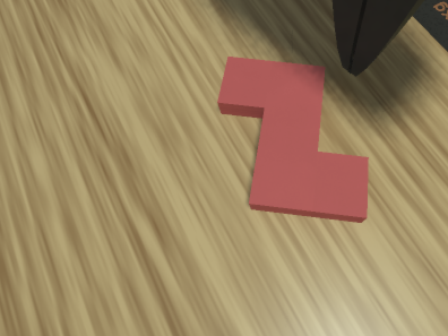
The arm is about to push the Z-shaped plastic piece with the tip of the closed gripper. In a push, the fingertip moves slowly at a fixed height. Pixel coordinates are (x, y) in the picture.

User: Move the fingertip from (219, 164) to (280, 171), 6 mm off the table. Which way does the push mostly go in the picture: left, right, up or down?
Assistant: right

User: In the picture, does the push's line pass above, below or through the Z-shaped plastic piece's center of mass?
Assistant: Below it

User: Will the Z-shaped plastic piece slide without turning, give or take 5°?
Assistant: No
